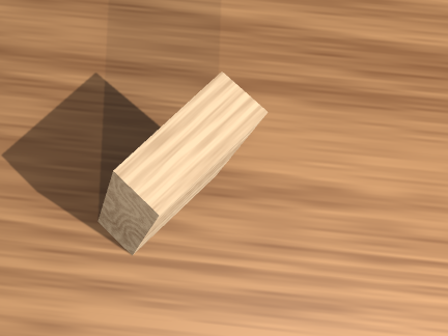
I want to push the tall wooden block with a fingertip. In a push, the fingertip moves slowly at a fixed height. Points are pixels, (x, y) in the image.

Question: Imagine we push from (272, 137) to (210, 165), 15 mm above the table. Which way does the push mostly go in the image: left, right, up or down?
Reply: left

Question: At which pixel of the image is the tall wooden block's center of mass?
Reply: (172, 173)

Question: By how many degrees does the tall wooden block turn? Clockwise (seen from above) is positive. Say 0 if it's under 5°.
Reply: 0
